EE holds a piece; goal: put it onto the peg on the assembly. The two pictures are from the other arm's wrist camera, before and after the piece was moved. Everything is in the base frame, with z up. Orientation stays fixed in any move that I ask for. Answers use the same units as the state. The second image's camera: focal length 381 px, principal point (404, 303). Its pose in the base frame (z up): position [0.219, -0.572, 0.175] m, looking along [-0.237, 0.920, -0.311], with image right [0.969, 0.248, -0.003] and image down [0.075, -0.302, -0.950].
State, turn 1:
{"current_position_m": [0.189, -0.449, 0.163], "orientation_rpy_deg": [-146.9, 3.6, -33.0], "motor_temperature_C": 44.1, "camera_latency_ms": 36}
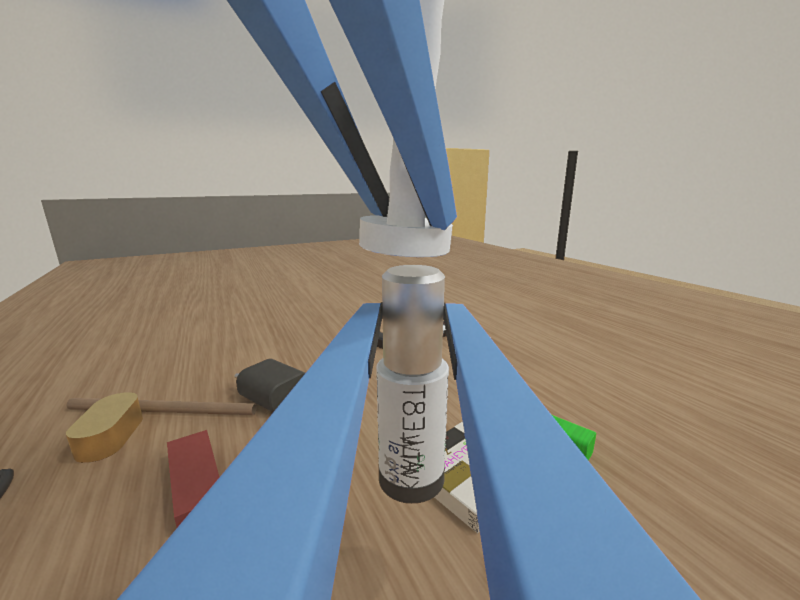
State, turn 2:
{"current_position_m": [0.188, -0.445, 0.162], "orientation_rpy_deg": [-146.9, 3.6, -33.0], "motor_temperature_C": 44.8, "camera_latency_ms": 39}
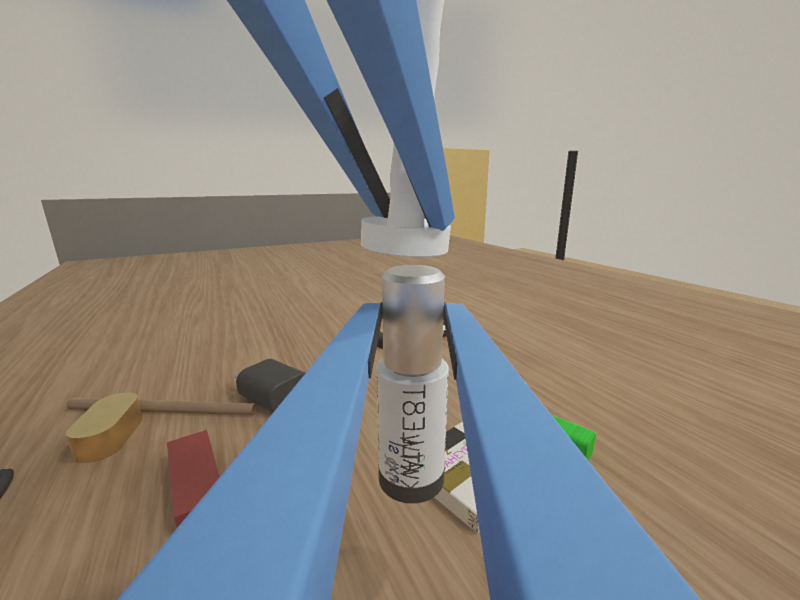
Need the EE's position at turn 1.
[0.189, -0.449, 0.163]

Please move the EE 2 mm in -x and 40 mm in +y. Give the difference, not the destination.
[-0.002, 0.040, 0.000]
